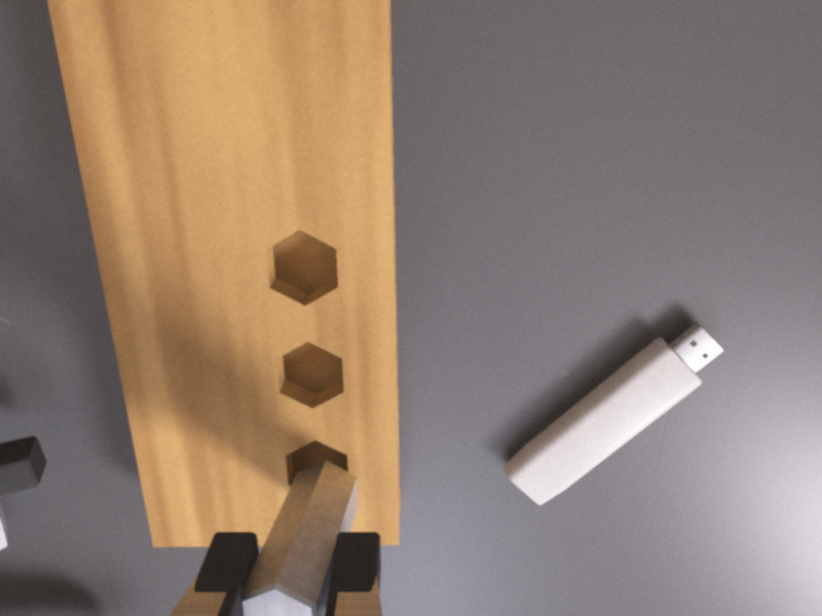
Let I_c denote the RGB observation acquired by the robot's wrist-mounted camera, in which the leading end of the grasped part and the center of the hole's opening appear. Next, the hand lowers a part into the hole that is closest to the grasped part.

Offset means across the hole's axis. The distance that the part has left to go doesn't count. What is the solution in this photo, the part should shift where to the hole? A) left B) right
A

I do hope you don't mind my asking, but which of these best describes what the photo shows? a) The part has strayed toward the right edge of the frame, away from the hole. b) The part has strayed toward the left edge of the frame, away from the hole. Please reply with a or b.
a

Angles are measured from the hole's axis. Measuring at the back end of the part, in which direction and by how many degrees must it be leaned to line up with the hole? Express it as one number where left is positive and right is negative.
-7°

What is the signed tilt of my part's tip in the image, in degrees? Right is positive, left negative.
7°

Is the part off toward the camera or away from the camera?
away from the camera

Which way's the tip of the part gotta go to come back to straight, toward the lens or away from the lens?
Away
